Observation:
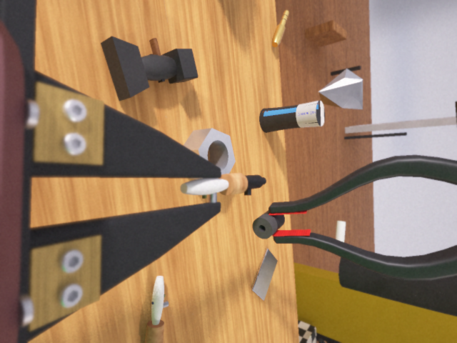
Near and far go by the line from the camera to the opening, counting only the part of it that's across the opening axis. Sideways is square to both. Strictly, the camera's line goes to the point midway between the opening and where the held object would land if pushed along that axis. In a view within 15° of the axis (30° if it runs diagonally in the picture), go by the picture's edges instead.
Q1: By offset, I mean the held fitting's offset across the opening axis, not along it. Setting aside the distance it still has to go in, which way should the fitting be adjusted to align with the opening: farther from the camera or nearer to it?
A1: Farther
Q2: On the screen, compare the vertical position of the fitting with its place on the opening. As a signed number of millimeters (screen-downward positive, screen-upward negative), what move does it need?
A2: +27 mm
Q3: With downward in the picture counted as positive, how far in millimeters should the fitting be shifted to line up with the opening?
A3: +27 mm
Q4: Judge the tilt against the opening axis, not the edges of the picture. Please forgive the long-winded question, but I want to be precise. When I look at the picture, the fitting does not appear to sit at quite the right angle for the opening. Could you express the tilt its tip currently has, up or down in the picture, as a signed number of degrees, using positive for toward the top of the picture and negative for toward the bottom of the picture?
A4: -9°
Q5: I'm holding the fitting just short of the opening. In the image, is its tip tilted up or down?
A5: Down
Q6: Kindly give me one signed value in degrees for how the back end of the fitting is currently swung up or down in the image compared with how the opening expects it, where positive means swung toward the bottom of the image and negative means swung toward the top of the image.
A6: -9°
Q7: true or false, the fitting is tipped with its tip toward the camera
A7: false
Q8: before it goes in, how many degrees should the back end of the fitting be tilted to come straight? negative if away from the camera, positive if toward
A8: -6°
